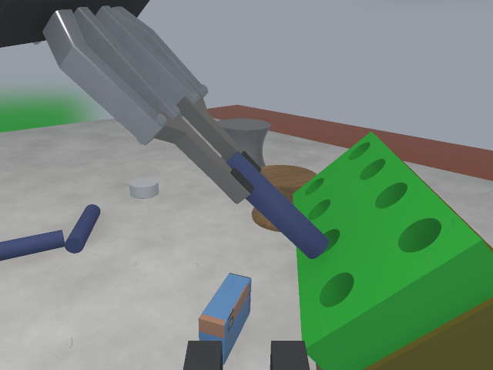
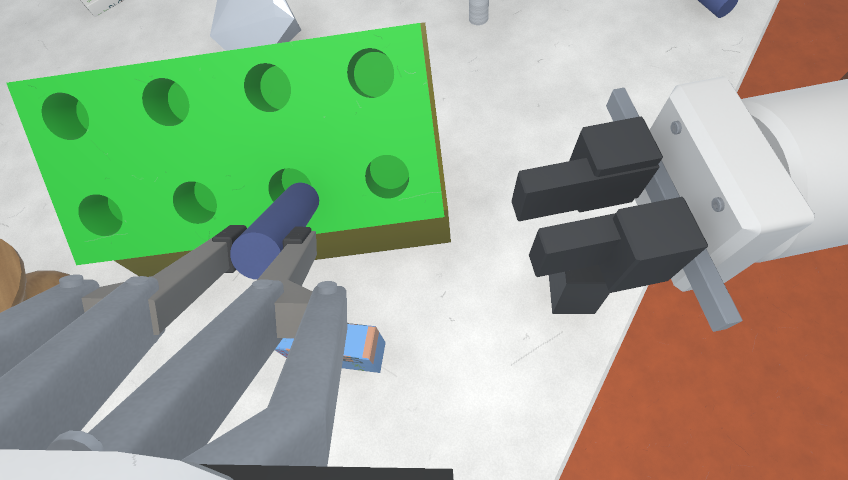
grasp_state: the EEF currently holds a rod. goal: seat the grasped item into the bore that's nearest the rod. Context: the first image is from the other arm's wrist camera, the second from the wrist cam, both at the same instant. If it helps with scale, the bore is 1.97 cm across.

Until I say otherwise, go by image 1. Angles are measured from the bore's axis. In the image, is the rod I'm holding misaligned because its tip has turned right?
Yes
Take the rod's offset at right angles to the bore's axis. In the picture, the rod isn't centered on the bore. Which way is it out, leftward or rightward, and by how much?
Leftward, 5.8 mm
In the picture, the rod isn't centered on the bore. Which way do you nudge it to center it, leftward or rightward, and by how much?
Rightward, 5.8 mm
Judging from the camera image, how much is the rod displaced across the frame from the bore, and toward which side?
5.8 mm toward the left
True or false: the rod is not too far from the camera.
True
